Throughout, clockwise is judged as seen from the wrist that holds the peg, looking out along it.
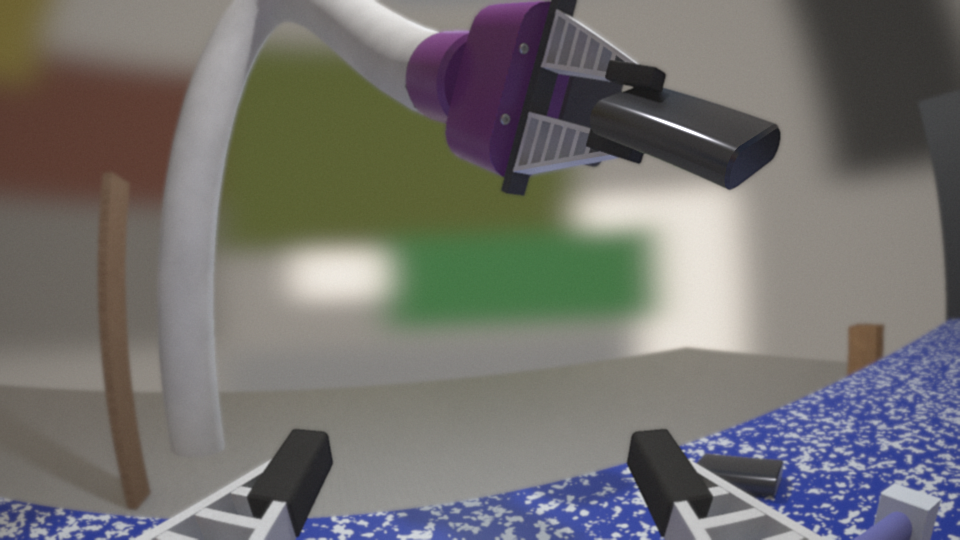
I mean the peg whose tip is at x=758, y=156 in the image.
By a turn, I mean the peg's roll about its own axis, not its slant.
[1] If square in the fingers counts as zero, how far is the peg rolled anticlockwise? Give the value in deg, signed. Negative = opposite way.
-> -32
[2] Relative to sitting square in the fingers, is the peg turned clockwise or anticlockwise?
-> Clockwise
